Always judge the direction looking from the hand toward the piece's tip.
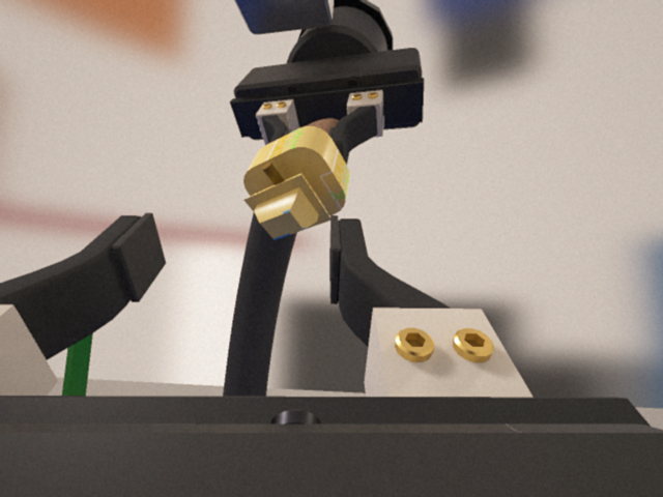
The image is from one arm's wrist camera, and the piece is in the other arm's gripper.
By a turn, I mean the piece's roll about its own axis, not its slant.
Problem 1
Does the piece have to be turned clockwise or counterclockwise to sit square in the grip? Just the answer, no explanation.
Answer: Counterclockwise
